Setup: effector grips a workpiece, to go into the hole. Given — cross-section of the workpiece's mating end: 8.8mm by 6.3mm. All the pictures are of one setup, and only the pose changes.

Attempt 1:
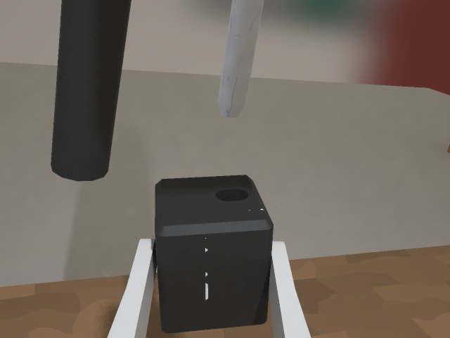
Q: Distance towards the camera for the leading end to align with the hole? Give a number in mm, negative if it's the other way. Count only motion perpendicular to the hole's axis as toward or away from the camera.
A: +7.1
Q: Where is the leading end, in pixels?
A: (230, 115)

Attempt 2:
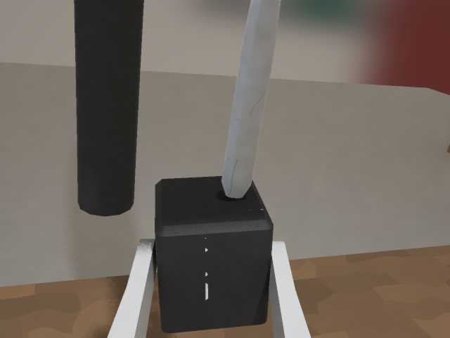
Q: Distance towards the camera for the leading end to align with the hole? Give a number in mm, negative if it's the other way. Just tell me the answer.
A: -4.3
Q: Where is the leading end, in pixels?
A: (234, 195)

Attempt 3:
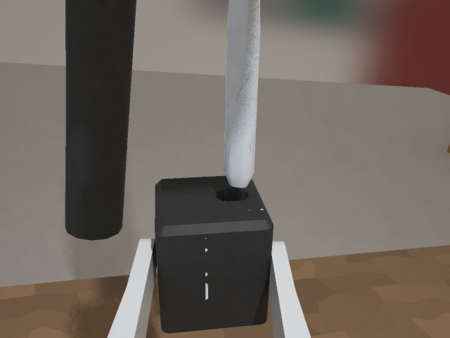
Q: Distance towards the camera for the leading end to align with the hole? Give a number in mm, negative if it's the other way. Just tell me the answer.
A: -4.7
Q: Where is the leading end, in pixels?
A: (238, 184)

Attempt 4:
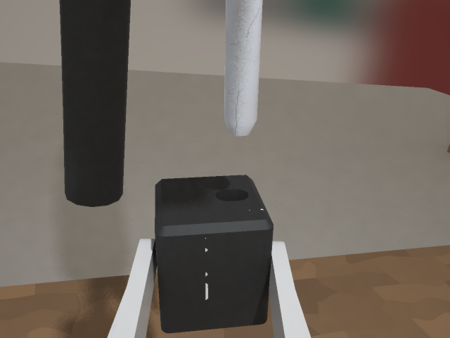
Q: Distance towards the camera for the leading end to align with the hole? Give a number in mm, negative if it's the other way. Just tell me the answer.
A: -8.4
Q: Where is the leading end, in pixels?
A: (240, 133)

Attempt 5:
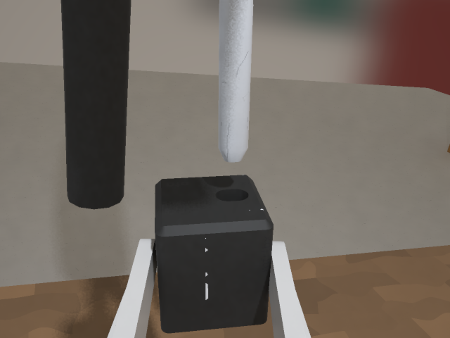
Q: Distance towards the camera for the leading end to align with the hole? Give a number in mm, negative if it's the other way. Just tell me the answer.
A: 0.0
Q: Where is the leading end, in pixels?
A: (232, 159)

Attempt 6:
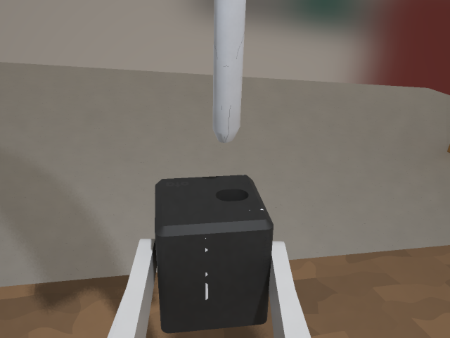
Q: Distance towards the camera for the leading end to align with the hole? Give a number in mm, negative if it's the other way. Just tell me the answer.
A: +3.9
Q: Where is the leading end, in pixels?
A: (226, 139)

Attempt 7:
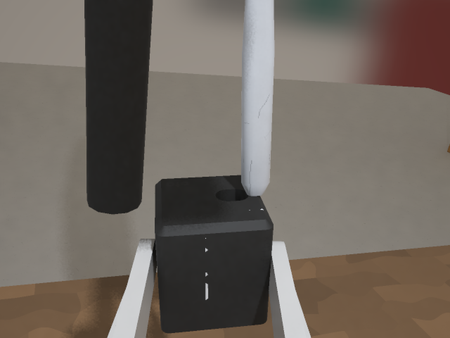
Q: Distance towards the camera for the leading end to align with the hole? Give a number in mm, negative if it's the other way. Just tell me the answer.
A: +1.4
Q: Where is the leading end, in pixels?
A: (255, 193)

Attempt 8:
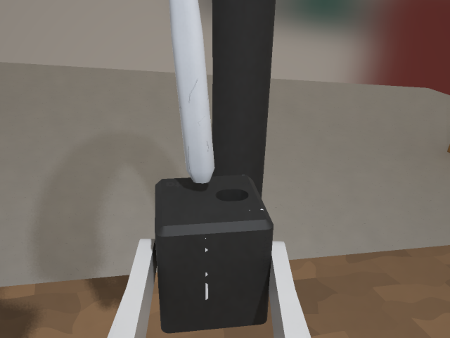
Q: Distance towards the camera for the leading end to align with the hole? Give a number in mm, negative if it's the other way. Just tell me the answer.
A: +2.0
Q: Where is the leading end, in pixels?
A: (201, 180)
